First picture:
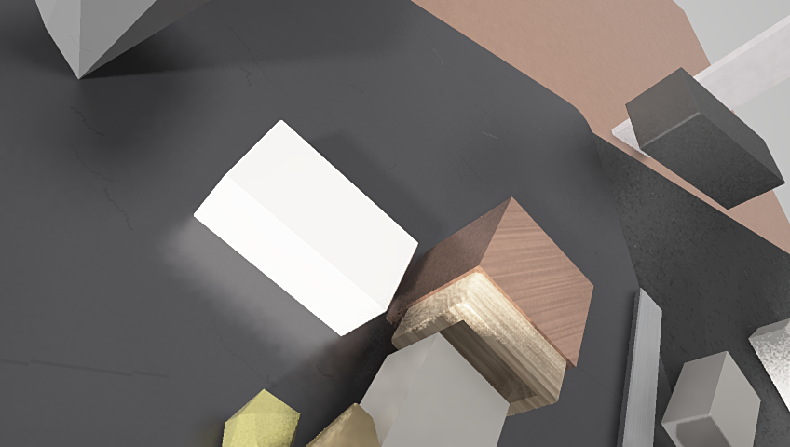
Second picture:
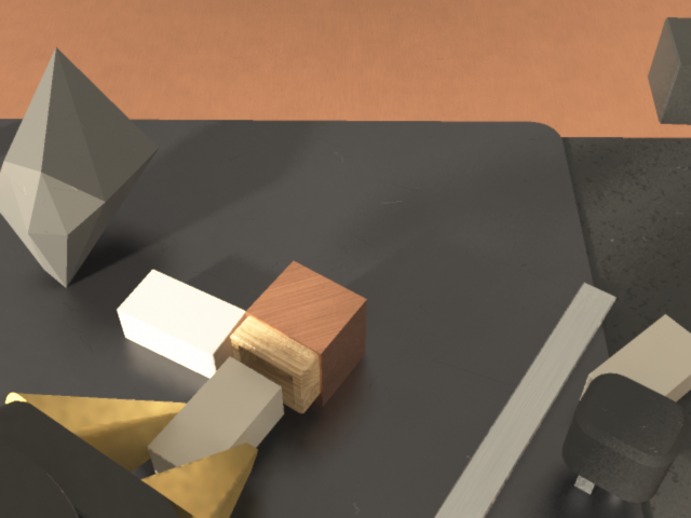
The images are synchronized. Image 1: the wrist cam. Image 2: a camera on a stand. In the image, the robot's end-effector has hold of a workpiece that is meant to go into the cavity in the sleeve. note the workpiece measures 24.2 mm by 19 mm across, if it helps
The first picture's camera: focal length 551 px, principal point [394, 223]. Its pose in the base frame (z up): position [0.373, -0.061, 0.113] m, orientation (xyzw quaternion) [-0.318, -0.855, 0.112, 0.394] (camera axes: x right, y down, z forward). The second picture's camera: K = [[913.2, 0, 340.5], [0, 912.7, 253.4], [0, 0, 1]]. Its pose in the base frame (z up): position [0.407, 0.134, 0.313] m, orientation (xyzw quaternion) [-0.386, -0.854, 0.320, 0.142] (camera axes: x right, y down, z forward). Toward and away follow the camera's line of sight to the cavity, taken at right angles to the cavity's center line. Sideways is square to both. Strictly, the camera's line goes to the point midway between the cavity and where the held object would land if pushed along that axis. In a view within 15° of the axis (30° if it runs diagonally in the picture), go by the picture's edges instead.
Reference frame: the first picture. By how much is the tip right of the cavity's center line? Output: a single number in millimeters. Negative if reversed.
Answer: -4.2

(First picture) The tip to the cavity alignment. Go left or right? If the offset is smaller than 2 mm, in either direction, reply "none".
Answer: Right

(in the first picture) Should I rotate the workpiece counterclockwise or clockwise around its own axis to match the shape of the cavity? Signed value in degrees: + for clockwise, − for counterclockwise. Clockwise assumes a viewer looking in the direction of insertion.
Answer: 0

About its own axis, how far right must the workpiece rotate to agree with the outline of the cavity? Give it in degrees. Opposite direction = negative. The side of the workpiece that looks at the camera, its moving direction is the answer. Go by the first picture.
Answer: 0

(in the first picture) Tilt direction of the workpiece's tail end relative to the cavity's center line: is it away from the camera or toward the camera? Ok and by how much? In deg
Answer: 0°

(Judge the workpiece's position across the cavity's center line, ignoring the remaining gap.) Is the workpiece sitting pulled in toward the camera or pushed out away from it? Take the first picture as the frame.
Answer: Pushed out away from the camera, 2.5 mm.

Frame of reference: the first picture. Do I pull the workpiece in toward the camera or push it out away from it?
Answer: Pull it in toward the camera, 2.5 mm.
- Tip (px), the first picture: [446, 378]
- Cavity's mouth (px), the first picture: [470, 369]
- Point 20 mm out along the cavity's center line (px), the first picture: [441, 440]
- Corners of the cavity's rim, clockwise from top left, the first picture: [407, 346], [463, 319], [537, 395], [476, 413]
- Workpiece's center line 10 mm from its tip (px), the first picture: [432, 411]
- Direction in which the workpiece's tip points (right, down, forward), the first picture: [0.40, -0.55, 0.73]
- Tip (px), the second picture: [257, 384]
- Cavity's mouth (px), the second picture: [266, 375]
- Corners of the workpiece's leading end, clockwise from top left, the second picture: [230, 355], [282, 386], [284, 413], [234, 383]
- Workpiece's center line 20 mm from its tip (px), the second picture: [224, 422]
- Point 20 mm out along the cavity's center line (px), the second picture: [233, 413]
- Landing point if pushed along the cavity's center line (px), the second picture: [262, 378]
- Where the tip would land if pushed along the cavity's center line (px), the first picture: [451, 368]

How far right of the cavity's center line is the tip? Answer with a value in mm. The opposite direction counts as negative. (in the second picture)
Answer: -0.4
